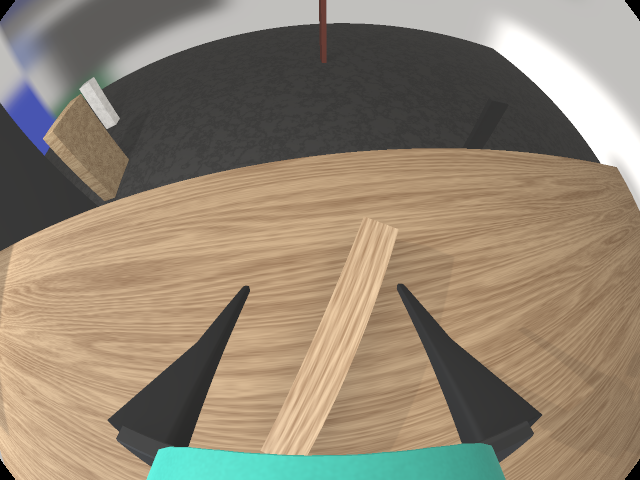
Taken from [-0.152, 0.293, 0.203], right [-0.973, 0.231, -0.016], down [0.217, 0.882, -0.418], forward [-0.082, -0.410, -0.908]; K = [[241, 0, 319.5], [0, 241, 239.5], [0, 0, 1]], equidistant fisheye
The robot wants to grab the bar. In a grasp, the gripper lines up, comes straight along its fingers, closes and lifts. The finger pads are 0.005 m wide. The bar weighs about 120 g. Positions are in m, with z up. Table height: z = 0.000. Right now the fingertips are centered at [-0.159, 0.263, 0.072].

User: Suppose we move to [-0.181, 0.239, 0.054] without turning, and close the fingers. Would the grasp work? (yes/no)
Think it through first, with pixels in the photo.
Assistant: Open fingertips: [284, 253] and [407, 251]
Their height above the table: 0.054 m
Way in: clear.
Between the pads: nothing. They close 0.029 m short of it.
Answer: no
